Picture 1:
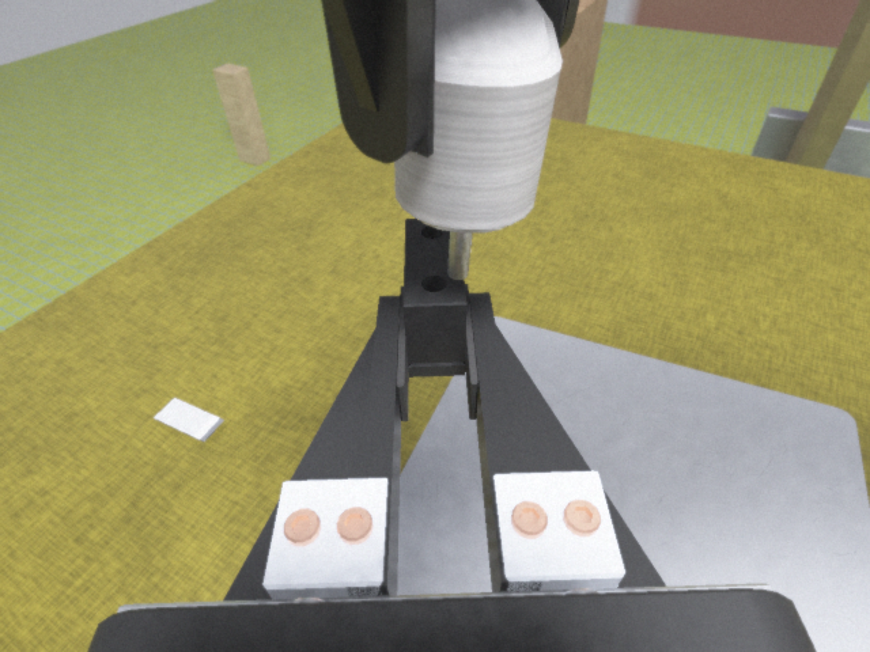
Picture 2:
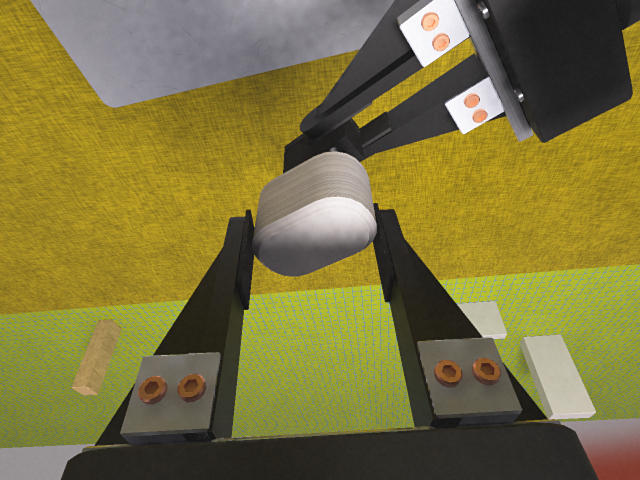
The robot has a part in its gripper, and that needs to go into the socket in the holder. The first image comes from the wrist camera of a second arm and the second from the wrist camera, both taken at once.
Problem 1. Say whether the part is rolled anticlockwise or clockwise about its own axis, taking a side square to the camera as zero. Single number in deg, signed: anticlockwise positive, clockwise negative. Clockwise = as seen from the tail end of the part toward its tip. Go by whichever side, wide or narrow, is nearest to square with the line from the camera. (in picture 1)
1

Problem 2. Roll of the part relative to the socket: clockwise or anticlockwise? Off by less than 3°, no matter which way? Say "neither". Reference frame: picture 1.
clockwise

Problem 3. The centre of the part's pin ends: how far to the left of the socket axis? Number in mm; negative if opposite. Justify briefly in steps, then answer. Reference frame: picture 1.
Tip at (459, 247), socket at (433, 256)
Gap along the axis ≈ 2.2 mm
Pushed straight in, it lands at (459, 255)
Its miss has a component of 26.3 px to the right
Scale that way ≈ 4.44 px/mm
Offset = 26.3 / 4.44 = 5.9 mm
=> -5.9

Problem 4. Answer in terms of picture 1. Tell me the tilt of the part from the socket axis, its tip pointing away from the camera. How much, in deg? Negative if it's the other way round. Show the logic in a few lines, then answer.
If it were straight, the part would be seen about 54° from end-on
It's seen about 53° from end-on
Its tail end leans 54 - 53 = 1° nearer to the camera, so its tip points further from the camera
=> 1

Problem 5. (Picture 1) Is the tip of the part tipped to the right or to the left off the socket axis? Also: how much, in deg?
3° left

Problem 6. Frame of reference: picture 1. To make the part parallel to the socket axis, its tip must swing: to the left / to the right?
right

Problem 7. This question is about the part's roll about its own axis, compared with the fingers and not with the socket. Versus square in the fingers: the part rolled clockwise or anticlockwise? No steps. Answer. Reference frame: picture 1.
anticlockwise
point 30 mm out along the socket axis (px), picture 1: (428, 126)
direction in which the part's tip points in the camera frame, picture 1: [-0.04, 0.69, 0.72]
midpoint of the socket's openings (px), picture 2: (322, 168)
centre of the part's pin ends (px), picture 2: (313, 163)
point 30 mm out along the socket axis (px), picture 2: (325, 221)
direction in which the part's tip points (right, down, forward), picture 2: [-0.01, -0.71, 0.71]
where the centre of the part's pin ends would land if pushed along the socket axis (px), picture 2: (313, 159)
